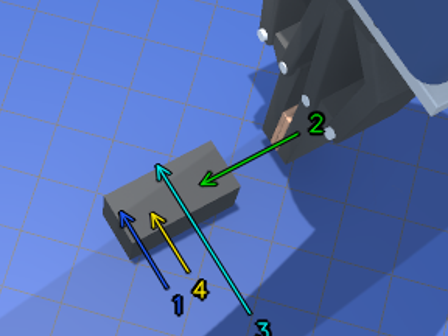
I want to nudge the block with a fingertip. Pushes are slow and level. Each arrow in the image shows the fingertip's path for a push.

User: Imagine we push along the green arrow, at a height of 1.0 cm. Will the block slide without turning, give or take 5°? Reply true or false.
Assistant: true

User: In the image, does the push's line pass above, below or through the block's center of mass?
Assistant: Through it

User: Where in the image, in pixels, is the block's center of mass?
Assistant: (170, 200)

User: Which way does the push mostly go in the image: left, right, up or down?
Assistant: left

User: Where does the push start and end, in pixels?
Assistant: From (297, 133) to (201, 184)
